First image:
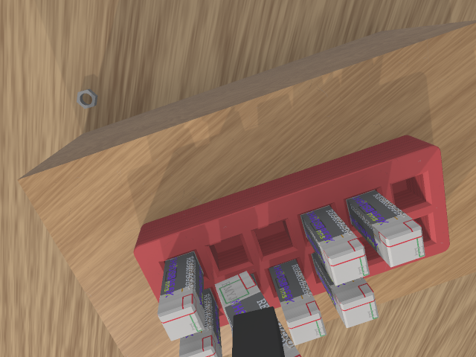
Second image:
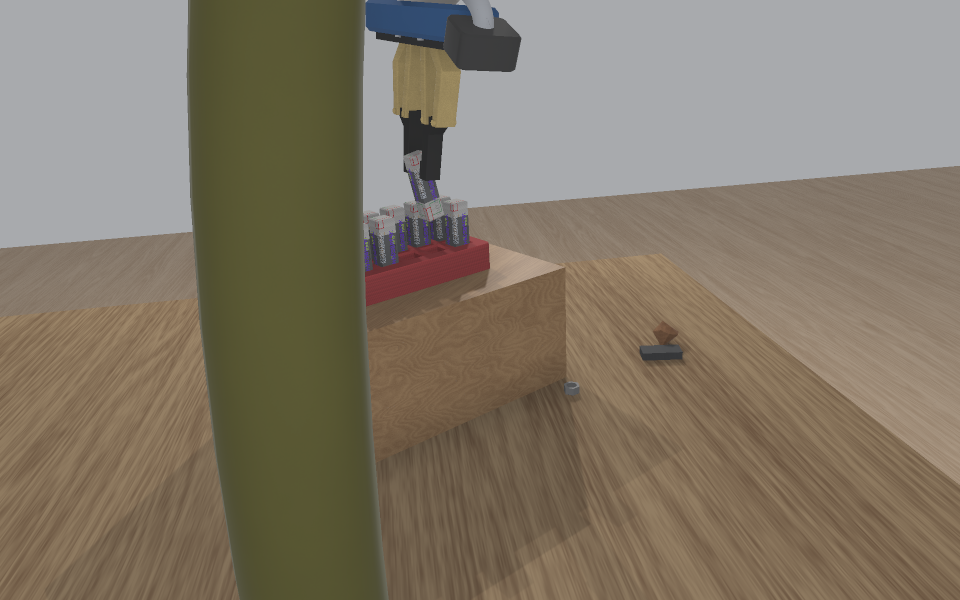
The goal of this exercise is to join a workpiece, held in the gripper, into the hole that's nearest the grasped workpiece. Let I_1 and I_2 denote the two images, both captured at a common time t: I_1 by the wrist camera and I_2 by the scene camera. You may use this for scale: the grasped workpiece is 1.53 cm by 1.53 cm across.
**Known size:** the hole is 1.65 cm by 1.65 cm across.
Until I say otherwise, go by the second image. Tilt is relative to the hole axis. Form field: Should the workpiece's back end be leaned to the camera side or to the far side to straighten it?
The back end should be leaned 6° to the far side.
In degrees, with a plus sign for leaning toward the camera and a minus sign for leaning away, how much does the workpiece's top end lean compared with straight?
+6°
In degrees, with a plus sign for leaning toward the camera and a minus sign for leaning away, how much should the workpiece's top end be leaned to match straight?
-6°
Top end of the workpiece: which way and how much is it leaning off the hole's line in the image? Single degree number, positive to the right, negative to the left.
-10°
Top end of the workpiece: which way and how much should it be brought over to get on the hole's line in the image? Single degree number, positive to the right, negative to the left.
10°
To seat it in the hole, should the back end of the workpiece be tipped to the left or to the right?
right
